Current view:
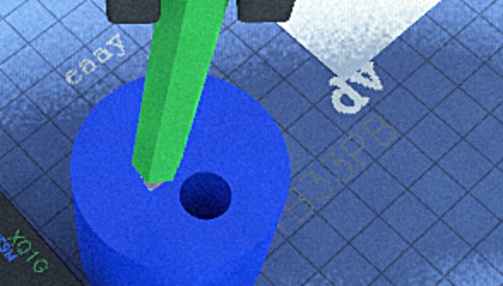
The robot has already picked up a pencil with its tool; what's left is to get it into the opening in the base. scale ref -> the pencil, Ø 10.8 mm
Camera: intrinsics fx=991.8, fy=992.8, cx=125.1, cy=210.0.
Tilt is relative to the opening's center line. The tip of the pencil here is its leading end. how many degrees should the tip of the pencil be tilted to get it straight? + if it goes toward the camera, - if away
+6°

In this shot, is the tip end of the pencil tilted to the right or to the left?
It's tilted to the left.

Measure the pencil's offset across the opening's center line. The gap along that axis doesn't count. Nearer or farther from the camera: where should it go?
farther

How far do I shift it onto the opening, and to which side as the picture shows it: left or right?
13 mm to the right
